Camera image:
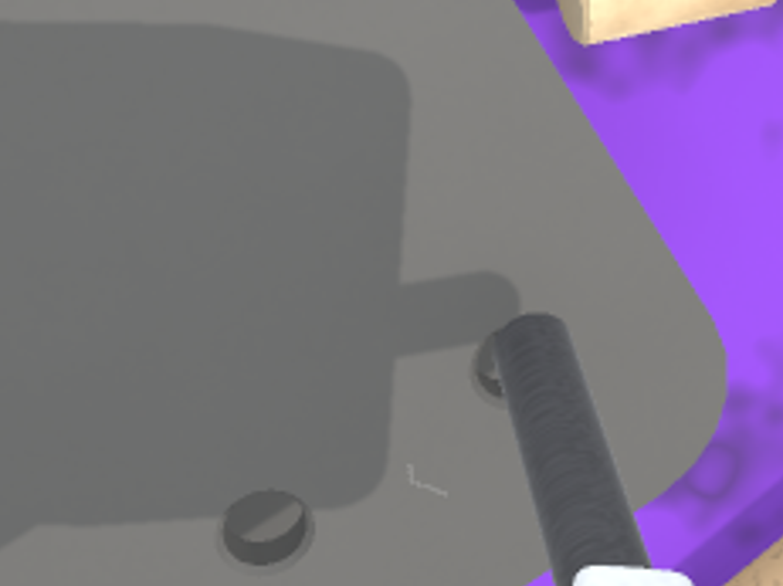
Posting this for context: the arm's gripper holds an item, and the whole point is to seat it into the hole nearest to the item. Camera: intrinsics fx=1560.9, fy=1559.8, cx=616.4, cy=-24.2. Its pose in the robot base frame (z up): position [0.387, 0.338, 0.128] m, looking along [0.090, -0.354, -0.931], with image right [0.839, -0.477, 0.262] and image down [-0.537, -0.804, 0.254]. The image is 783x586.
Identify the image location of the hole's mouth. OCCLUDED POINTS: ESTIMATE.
(517, 366)
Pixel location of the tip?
(530, 342)
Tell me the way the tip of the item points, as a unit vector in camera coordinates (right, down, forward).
[-0.23, -0.38, 0.89]
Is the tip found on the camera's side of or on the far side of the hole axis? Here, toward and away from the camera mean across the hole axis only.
Camera's side
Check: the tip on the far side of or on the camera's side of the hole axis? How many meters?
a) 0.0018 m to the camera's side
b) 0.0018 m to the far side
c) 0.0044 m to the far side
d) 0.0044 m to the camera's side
d
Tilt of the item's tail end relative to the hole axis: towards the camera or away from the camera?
Away
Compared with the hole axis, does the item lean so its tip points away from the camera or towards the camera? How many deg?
Towards, 6.8°
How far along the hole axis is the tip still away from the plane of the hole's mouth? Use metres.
0.0051 m
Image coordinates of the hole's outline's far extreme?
(531, 399)
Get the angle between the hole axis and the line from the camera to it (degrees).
31.1°
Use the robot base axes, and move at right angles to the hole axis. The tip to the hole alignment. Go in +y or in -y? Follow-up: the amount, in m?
-y, 0.0041 m
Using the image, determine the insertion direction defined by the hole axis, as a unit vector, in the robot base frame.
[0.00, 0.00, -1.00]
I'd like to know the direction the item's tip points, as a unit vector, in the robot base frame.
[0.09, 0.10, -0.99]
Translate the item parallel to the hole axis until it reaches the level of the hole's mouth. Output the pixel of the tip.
(516, 309)
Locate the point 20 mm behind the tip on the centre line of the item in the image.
(592, 540)
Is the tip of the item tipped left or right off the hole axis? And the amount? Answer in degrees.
Right, 4.2°
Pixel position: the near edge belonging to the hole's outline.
(503, 334)
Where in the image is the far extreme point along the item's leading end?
(541, 366)
